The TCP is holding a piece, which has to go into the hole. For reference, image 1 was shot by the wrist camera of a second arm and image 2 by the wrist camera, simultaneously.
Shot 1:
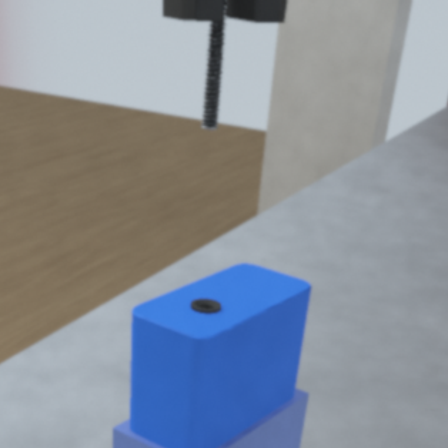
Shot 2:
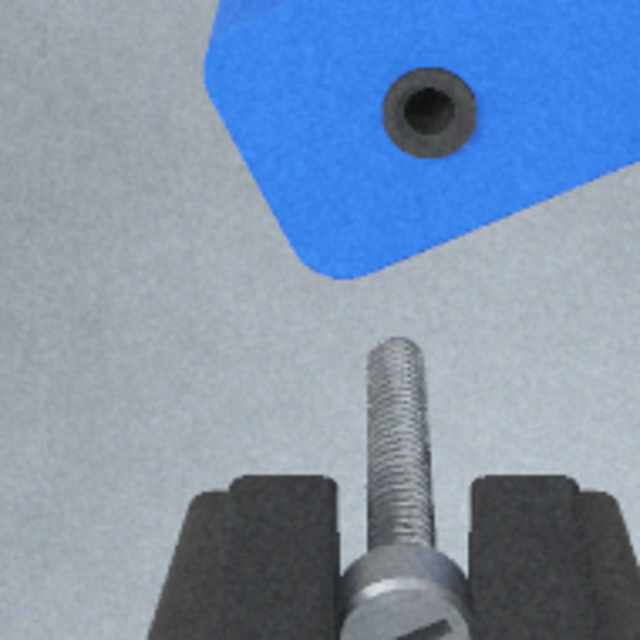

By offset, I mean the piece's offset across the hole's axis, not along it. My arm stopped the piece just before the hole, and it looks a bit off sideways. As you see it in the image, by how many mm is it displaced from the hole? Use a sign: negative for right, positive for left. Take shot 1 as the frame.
+2.9 mm

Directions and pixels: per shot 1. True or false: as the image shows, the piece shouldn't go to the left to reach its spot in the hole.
True

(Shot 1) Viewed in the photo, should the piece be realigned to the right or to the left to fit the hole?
Right

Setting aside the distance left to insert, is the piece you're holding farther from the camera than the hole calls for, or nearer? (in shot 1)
Nearer
